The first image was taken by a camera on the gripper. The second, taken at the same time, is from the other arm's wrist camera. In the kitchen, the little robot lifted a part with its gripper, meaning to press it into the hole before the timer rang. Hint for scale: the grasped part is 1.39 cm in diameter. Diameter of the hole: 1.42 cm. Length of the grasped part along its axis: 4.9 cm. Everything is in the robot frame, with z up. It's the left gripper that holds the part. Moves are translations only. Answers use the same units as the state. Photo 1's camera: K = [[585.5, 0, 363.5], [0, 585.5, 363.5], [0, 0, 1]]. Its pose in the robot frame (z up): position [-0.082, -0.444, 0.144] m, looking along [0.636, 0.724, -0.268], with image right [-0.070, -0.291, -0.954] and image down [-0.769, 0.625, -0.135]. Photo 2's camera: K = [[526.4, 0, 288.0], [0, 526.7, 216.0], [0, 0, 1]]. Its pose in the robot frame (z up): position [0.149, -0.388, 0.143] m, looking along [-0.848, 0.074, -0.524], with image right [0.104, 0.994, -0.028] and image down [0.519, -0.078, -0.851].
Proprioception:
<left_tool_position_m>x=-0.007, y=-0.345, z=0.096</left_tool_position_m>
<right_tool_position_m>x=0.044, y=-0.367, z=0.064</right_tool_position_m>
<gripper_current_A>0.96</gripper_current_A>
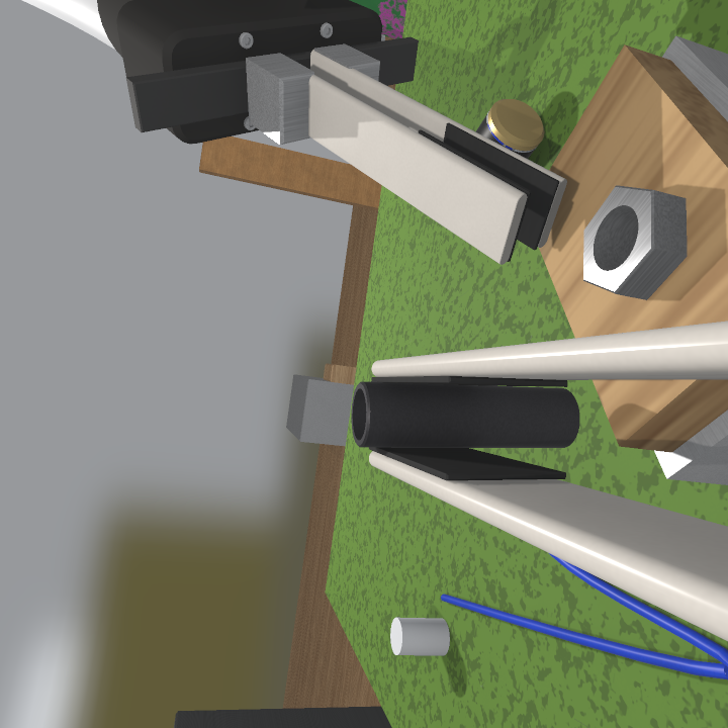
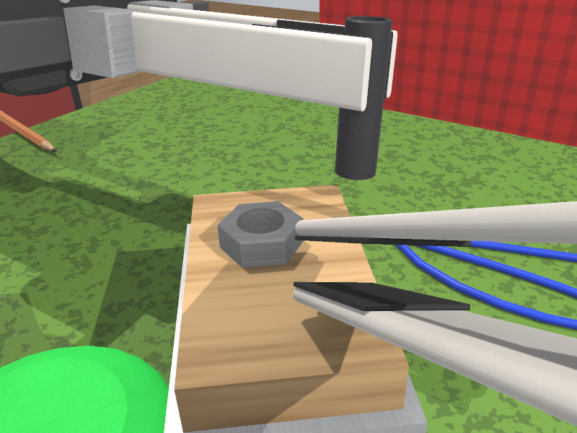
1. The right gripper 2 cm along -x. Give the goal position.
x=0.024, y=-0.367, z=0.064
